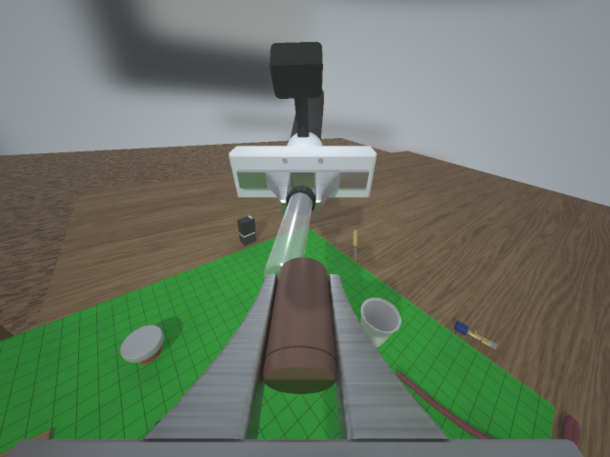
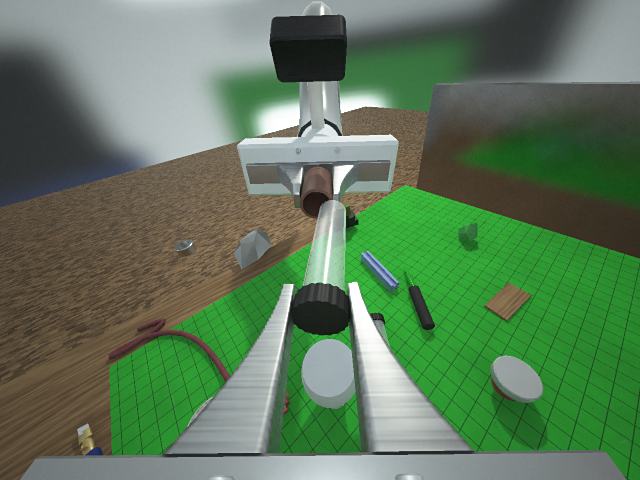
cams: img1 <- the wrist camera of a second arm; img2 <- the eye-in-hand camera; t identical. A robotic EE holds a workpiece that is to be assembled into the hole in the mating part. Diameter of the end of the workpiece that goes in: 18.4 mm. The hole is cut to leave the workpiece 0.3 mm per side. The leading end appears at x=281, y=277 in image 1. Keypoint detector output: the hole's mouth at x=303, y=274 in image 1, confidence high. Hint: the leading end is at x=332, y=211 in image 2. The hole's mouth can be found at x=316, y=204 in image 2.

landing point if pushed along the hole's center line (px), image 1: x=281, y=280
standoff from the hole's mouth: 1.9 mm

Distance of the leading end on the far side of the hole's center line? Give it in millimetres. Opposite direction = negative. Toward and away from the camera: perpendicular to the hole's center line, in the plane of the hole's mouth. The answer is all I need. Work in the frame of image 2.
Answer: 4.3
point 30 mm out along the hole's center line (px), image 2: x=315, y=229
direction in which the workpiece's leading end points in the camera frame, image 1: [-0.09, 0.59, -0.80]
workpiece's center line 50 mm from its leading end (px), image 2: x=326, y=260
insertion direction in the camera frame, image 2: [0.00, -0.60, 0.80]
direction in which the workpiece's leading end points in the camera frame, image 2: [0.09, -0.60, 0.80]
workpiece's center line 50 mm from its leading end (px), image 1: x=296, y=221

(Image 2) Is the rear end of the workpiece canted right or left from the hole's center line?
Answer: left

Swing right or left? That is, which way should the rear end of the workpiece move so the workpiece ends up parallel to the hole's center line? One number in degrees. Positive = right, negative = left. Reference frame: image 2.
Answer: 5
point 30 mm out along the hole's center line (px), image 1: x=304, y=235
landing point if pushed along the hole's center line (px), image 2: x=332, y=210
